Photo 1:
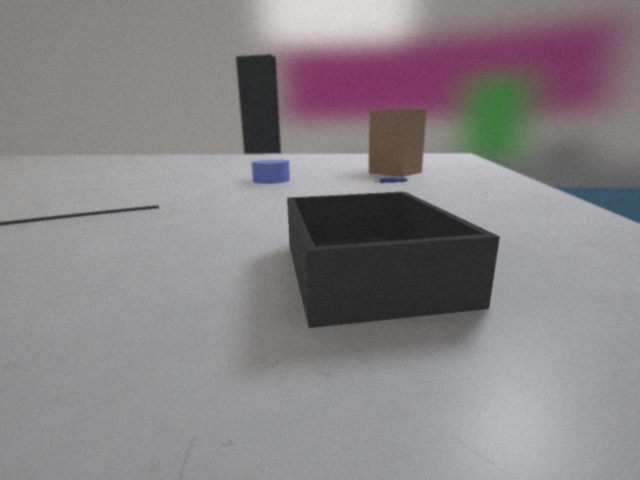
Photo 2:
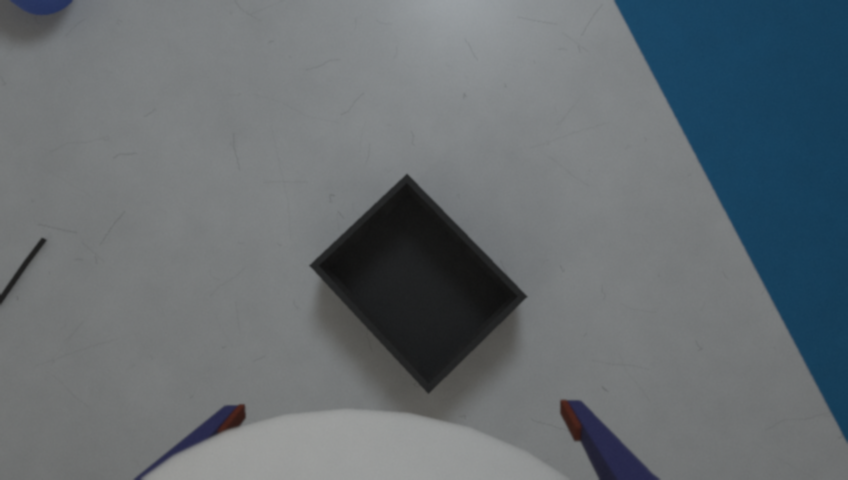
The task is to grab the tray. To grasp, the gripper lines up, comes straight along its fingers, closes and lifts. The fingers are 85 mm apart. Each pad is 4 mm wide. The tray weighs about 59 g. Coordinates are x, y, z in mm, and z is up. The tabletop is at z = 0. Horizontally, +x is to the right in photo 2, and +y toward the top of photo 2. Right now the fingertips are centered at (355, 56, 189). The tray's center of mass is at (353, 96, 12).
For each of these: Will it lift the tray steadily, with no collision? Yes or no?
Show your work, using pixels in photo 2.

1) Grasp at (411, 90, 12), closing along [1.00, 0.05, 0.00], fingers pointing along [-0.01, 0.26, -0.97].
Open fingertips: (443, 296) and (582, 289)
Their height above the table: 12 mm
Way in: clear.
The fingers overlap it by 23 mm from their tips.
Width at the pads: 11 mm
Once gripped, the pads press on it about 25° from head-on.
Weight: about 59 g
Center of mass: (418, 282)
The pads can hold that.
Answer: Yes
